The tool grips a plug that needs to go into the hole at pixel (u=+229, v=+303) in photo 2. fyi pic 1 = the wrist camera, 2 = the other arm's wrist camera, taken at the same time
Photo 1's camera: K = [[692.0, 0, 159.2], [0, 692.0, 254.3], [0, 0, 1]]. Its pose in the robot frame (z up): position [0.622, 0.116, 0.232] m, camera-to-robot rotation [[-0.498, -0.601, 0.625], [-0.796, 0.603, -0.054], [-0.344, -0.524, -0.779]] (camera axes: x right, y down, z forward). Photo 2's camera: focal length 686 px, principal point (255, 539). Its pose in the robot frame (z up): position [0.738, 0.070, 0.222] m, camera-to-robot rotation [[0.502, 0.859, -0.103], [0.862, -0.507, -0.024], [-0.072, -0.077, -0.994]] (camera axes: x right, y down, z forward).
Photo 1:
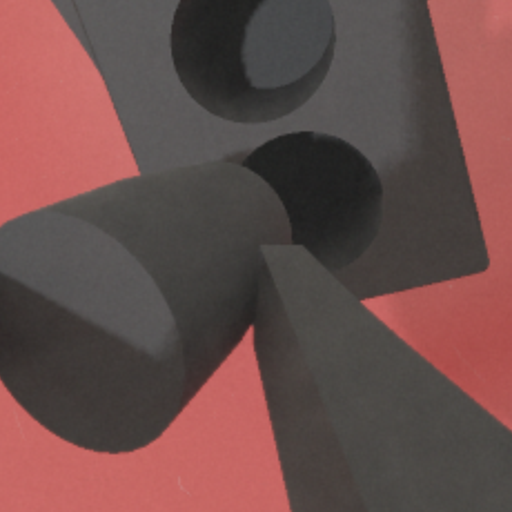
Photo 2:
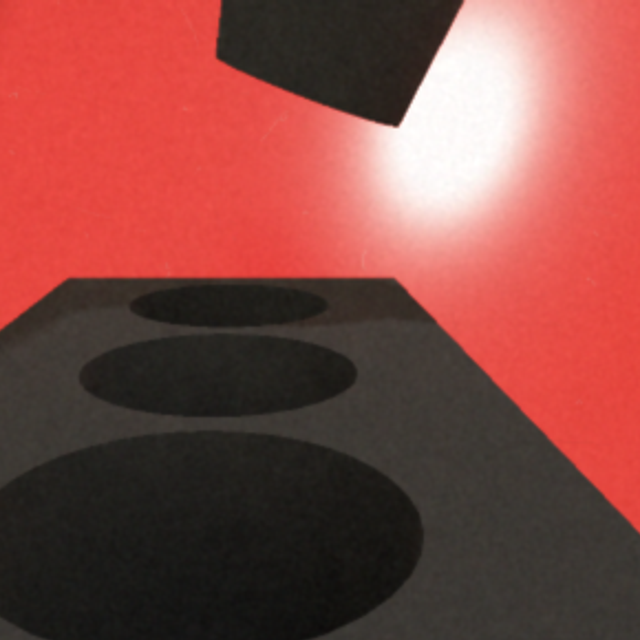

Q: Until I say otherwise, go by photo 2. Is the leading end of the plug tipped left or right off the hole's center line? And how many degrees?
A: left, 17 degrees
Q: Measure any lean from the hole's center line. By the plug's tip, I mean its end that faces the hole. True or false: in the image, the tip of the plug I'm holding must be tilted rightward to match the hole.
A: True
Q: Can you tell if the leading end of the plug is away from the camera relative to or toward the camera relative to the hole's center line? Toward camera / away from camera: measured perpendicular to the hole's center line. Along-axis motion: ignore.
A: toward
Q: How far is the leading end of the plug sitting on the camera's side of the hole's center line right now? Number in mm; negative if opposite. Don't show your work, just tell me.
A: 7.6
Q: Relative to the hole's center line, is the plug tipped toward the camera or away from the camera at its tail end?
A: toward
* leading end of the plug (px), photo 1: (223, 231)
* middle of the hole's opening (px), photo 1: (304, 207)
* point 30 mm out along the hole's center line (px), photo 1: (299, 270)
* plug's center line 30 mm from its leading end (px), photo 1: (117, 304)
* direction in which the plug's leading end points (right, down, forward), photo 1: [0.51, -0.33, 0.79]
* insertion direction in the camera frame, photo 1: [0.21, -0.38, 0.90]
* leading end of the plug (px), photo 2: (309, 91)
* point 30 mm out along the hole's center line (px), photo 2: (224, 52)
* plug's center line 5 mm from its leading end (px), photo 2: (324, 41)
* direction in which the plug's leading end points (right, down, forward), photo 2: [-0.30, 0.75, 0.59]
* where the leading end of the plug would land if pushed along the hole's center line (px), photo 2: (301, 315)
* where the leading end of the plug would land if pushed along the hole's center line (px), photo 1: (240, 185)
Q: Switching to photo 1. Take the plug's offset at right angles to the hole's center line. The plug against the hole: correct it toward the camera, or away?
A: away
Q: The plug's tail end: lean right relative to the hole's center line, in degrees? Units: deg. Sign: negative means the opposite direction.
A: -19
